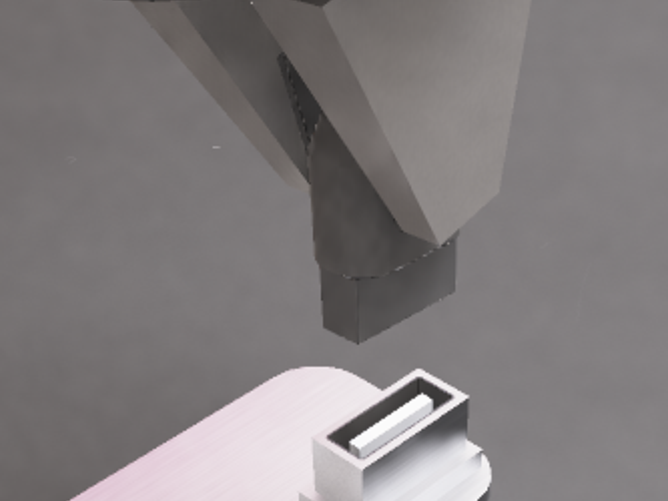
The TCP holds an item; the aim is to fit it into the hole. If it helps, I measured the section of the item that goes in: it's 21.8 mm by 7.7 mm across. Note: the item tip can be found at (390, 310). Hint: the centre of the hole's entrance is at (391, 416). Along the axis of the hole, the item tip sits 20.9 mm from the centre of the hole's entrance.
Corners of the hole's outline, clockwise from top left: (327, 437), (419, 377), (453, 396), (361, 459)
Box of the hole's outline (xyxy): [327, 377, 453, 459]
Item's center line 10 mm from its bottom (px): (389, 249)
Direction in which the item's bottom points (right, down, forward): [0.04, 0.75, 0.66]
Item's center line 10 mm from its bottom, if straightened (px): (390, 252)
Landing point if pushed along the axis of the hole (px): (391, 416)
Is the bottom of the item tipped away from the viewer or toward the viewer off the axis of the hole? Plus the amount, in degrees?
Toward, 5.1 degrees
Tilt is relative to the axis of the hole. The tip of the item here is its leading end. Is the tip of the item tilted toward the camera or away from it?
toward
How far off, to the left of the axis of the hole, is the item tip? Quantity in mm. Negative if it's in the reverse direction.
0.1
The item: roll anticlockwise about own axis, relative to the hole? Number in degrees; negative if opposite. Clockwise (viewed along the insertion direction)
-0.1
